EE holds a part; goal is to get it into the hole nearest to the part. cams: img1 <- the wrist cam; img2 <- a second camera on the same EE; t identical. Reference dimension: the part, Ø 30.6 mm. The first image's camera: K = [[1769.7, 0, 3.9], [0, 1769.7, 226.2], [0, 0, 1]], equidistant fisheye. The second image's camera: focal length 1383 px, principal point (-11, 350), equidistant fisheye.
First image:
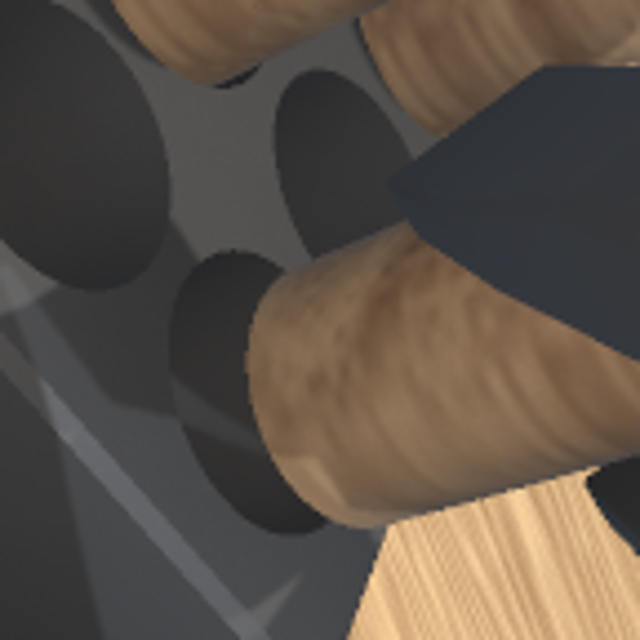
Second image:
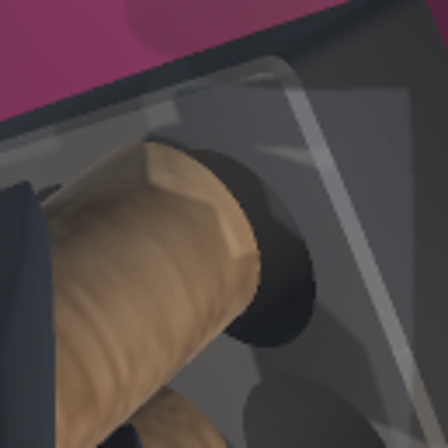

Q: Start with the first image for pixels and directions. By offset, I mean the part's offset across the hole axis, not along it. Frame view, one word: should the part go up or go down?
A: up
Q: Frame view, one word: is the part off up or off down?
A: down
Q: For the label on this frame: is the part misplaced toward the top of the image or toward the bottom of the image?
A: Bottom
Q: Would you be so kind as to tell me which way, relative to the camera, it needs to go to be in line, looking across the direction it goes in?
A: Toward the camera
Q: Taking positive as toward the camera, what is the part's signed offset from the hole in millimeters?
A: -6.3 mm
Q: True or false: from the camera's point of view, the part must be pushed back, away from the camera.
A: False
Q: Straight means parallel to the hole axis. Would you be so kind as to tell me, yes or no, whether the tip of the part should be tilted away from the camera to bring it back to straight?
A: No
